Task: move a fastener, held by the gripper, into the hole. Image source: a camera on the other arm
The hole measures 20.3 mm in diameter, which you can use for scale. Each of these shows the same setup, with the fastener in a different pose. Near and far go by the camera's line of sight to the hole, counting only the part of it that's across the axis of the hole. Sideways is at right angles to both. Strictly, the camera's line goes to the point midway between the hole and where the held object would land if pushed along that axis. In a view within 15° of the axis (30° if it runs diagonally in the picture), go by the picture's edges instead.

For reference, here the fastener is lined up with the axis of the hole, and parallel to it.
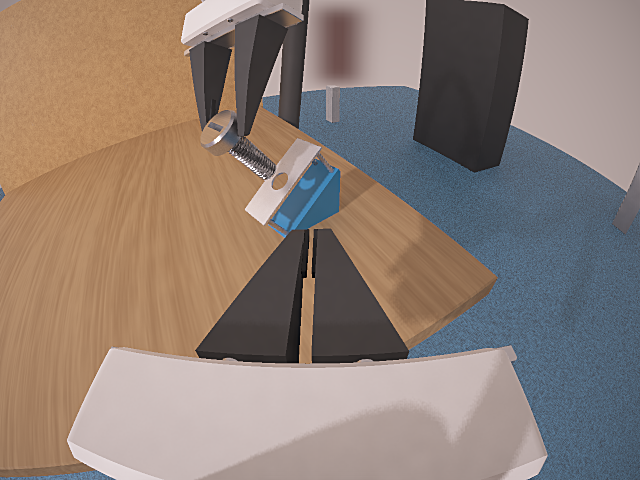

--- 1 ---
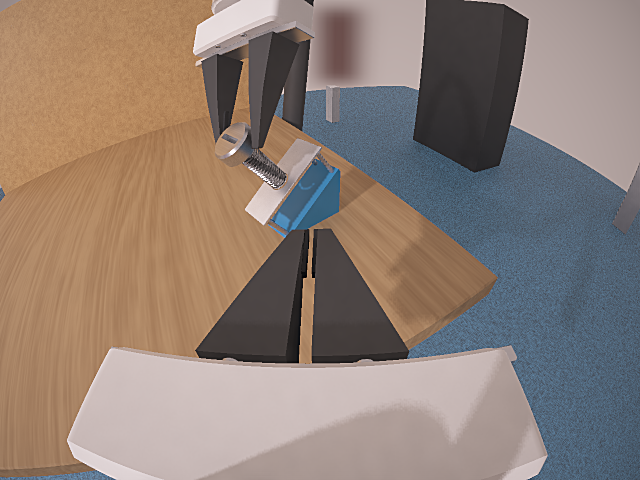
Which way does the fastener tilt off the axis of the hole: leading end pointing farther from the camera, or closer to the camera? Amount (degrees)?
0°

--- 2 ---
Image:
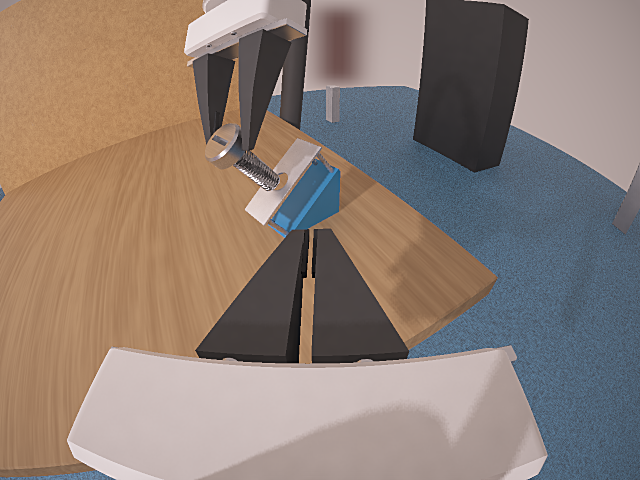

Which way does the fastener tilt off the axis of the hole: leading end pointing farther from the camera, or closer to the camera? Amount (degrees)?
0°
